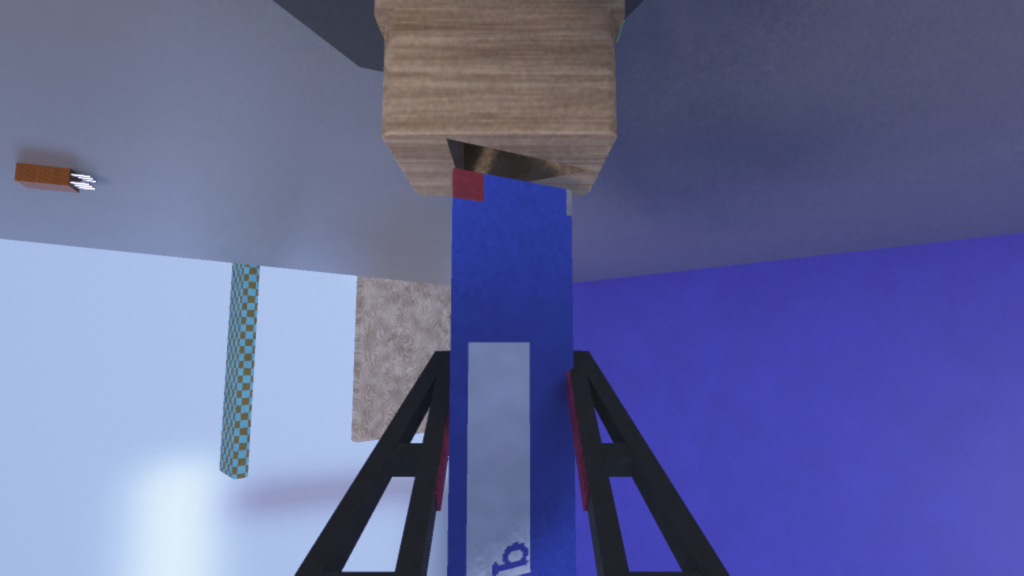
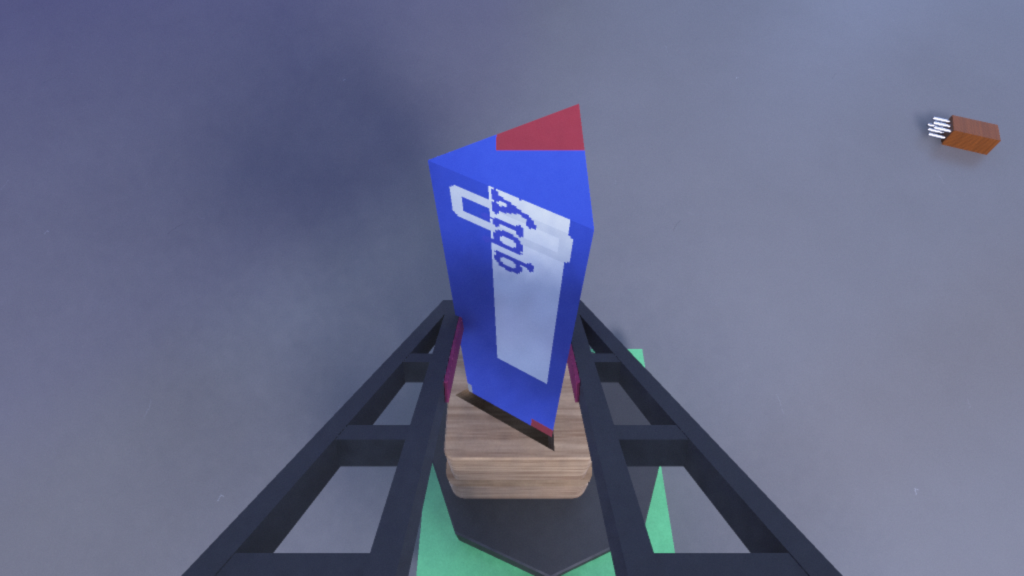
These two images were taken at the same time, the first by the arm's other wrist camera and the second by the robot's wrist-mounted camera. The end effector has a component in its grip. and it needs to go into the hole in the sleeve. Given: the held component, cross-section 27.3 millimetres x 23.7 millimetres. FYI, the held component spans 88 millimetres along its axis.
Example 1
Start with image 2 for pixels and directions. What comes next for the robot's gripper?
It's lined up and straight, so guide it straight in.
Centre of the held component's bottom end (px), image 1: (497, 190)
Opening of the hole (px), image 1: (501, 170)
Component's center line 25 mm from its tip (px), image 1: (496, 307)
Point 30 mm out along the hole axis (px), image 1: (501, 309)
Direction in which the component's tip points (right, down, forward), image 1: [0.00, -0.99, 0.11]
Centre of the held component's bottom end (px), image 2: (522, 390)
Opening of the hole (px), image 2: (519, 395)
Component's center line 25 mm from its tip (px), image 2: (524, 351)
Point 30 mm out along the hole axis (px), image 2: (521, 349)
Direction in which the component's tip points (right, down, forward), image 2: [0.00, 0.56, 0.83]
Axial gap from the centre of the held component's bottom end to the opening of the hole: 5 mm
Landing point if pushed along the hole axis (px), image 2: (522, 396)
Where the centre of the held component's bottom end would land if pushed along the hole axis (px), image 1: (497, 169)
